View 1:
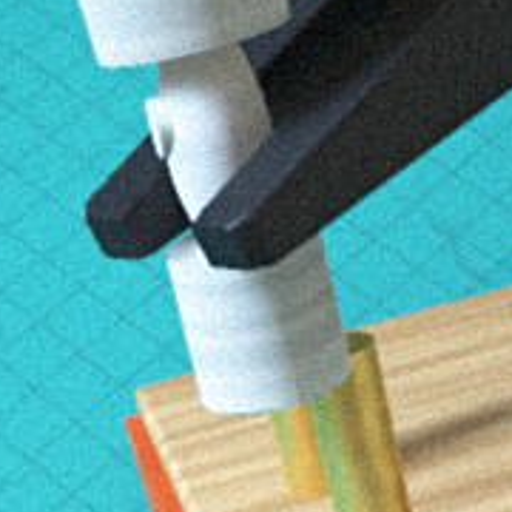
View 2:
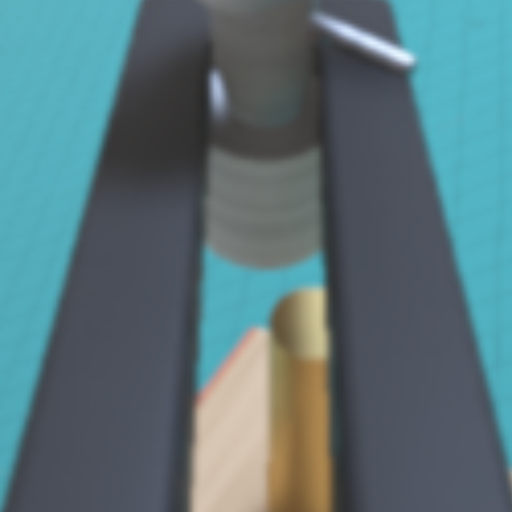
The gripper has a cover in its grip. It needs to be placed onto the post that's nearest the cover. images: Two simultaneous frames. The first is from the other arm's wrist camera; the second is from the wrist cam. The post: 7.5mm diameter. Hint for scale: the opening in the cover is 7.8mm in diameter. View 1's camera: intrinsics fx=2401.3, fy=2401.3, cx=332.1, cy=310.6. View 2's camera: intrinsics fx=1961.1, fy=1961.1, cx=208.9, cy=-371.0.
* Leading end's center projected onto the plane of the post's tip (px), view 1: (280, 395)
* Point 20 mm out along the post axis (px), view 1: (291, 147)
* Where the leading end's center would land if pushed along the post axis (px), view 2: (265, 218)
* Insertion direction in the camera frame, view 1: [0.21, 0.93, 0.30]
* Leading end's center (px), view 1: (277, 384)
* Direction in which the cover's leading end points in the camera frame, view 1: [0.21, 0.93, 0.31]
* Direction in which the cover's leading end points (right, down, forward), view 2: [0.01, 0.84, 0.54]
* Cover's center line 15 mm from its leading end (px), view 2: (265, 96)
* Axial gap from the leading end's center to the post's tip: 1 mm
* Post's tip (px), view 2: (311, 322)
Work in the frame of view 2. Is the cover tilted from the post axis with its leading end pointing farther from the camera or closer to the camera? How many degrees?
1° closer
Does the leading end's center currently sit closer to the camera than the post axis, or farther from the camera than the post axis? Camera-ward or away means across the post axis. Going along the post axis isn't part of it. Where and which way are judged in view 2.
Farther
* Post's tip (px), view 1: (336, 346)
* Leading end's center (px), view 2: (265, 211)
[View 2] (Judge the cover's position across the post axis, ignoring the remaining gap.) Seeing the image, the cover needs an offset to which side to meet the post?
The right
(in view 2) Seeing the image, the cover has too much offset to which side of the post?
The left
